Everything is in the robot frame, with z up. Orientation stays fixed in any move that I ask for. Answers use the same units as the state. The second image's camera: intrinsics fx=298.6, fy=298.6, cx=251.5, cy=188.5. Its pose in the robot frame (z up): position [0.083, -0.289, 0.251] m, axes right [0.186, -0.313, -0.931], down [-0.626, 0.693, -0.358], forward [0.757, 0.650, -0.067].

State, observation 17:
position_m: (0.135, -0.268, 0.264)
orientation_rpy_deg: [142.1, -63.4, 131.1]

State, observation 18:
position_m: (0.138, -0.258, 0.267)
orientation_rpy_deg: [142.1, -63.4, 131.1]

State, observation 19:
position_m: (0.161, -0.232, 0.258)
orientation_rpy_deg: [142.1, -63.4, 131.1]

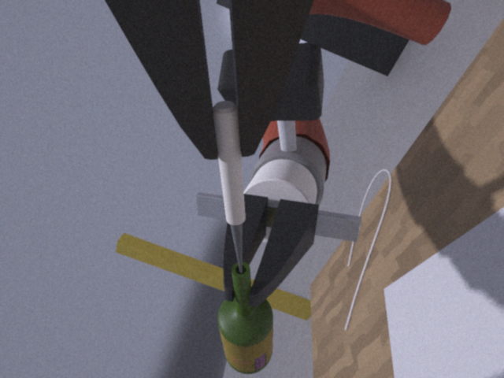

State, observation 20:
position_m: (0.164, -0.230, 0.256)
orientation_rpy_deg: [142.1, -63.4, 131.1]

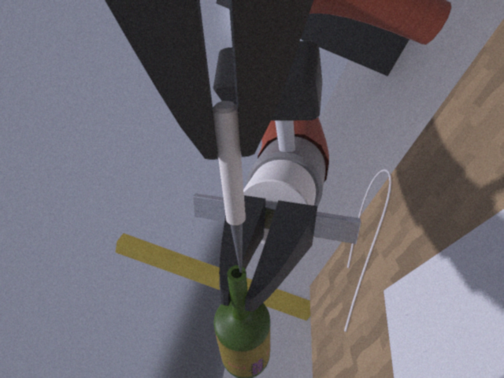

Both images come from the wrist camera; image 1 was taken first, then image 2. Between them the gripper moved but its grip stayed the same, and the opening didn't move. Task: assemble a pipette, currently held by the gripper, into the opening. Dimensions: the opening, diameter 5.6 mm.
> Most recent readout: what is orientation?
[142.1, -63.4, 131.1]
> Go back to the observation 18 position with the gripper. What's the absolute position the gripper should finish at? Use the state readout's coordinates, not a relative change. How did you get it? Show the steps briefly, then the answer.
Now at (0.164, -0.230, 0.256)
Move by (-0.026, -0.028, 0.011)
x: 0.164 - 0.026 = 0.138
y: -0.230 - 0.028 = -0.258
z: 0.256 + 0.011 = 0.267
Answer: (0.138, -0.258, 0.267)
